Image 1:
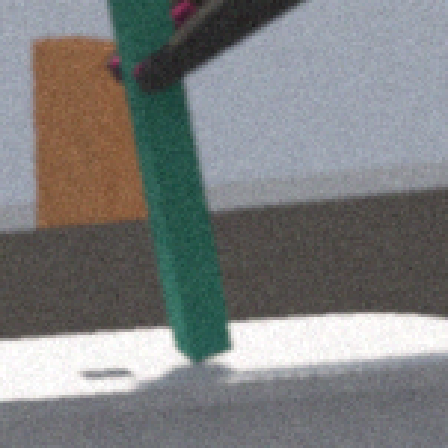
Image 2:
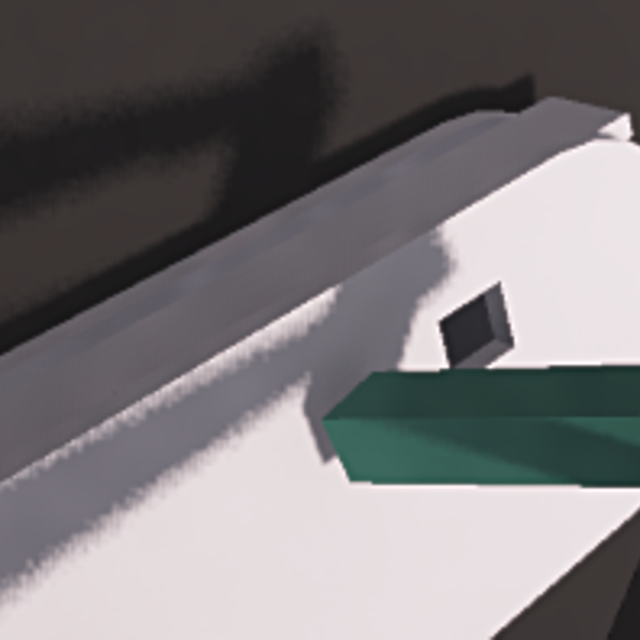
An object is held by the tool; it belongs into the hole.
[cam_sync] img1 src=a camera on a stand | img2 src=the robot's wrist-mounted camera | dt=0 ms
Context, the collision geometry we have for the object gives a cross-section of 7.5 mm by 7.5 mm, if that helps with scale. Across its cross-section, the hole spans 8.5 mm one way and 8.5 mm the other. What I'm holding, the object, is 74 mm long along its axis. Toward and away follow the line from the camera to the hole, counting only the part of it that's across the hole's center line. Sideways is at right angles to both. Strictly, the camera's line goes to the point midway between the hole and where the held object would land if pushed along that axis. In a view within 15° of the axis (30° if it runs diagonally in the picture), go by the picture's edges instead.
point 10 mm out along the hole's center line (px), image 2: (538, 358)
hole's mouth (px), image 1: (105, 373)
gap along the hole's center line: 2.4 mm

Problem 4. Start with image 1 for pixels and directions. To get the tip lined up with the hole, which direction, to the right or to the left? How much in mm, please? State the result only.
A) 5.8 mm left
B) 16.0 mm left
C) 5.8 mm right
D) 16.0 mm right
B

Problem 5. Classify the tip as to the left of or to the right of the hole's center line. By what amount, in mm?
right, 16.0 mm

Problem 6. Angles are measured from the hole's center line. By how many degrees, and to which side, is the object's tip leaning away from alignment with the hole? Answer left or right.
9 degrees, right

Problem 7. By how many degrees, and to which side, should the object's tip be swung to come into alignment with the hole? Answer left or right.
9 degrees, left

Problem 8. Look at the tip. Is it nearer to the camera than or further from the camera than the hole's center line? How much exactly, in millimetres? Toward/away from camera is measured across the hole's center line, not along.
further, 4.8 mm

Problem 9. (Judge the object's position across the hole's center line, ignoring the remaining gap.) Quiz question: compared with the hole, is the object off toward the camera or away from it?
Away from it
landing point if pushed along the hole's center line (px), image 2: (344, 419)
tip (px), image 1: (204, 351)
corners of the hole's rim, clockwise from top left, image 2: (437, 321), (500, 280), (515, 347), (454, 389)
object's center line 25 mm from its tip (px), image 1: (177, 209)

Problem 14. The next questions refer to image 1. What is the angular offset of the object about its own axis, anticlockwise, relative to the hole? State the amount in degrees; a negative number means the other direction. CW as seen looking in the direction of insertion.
3

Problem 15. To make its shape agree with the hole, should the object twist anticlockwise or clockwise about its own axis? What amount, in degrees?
clockwise, 3°
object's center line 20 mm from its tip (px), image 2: (512, 425)

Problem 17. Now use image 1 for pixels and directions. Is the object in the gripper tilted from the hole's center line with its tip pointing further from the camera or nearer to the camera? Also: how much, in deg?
further, 14°

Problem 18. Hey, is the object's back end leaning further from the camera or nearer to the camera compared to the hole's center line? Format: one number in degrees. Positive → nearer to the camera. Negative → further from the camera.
14
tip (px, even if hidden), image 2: (358, 426)
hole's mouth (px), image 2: (477, 334)
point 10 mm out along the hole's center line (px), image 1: (104, 312)
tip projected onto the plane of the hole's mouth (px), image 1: (205, 365)
